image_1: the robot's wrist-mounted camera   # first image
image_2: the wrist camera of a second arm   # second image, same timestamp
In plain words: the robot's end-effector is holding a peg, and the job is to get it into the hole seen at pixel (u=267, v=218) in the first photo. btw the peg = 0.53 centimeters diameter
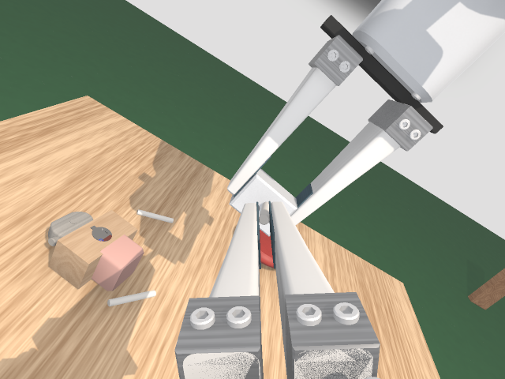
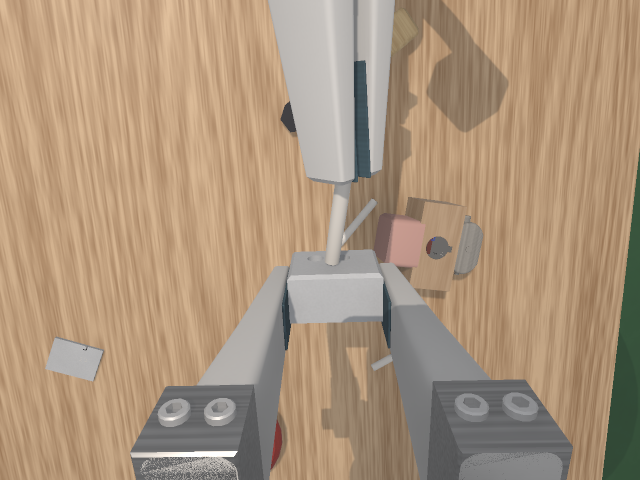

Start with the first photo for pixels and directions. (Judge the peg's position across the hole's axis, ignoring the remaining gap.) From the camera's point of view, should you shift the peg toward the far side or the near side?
The far side
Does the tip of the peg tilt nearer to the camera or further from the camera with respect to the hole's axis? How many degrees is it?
13° further
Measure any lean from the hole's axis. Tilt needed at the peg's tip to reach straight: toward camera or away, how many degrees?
Toward, 13°
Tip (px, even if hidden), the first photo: (266, 205)
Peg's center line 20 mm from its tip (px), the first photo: (265, 212)
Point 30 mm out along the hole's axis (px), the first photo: (265, 242)
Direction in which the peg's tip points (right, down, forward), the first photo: [0.09, -0.13, 0.99]
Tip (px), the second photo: (331, 262)
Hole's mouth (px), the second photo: (315, 258)
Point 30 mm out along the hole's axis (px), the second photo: (312, 179)
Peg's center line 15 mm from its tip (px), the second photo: (336, 225)
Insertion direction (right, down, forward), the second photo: [0.04, 0.95, 0.32]
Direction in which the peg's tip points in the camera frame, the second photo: [-0.10, 0.87, 0.48]
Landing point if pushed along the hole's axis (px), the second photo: (331, 264)
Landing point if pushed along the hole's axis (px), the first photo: (266, 205)
